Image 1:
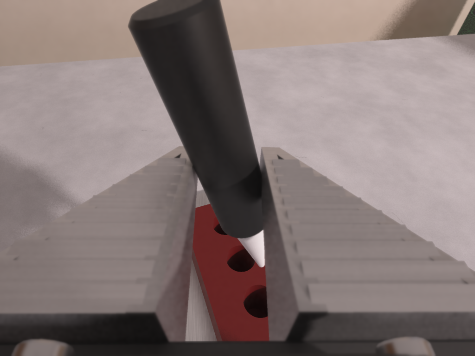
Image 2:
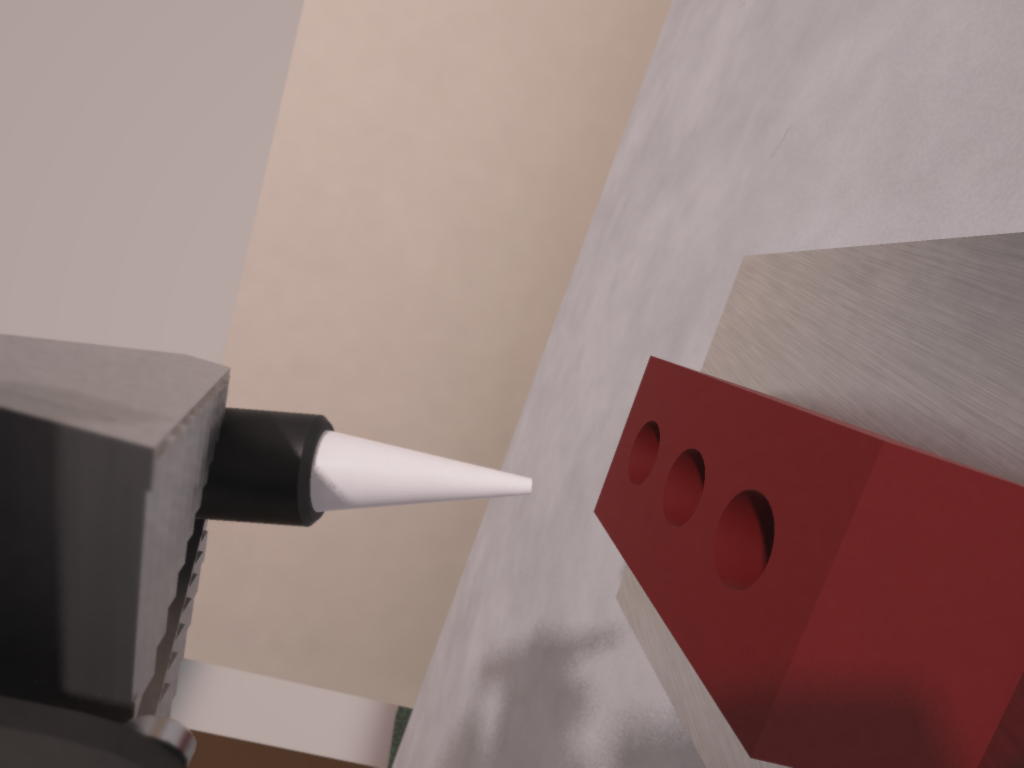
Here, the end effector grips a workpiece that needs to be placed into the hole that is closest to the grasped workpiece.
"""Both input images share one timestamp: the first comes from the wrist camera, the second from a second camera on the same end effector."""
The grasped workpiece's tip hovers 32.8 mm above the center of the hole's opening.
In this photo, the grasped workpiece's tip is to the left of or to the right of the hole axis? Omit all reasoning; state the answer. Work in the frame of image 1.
left

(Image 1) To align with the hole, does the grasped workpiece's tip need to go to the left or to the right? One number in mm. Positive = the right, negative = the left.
2.0

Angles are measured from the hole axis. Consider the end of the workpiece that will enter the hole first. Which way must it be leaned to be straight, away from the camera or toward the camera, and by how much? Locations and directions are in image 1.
Toward the camera, 4°

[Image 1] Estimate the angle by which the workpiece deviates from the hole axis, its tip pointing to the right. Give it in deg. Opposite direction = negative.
14

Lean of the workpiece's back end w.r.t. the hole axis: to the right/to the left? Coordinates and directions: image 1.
left
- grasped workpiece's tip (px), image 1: [261, 264]
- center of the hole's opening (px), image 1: [259, 300]
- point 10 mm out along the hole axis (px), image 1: [261, 291]
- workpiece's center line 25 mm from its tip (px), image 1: [248, 226]
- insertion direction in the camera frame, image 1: [-0.03, 0.71, 0.70]
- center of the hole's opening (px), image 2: [742, 538]
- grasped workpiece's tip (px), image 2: [531, 486]
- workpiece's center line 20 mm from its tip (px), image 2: [391, 475]
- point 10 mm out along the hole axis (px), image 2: [681, 521]
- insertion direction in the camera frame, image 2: [0.94, 0.30, 0.15]
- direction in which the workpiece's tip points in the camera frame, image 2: [1.00, 0.08, 0.03]
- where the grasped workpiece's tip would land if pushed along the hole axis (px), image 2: [734, 545]
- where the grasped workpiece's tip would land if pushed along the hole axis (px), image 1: [255, 299]

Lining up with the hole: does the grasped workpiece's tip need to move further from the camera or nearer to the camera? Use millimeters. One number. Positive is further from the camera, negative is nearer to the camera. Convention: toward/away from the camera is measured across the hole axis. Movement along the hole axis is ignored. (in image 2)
-1.6

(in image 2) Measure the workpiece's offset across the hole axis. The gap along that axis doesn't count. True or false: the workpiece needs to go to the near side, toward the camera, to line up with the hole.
True
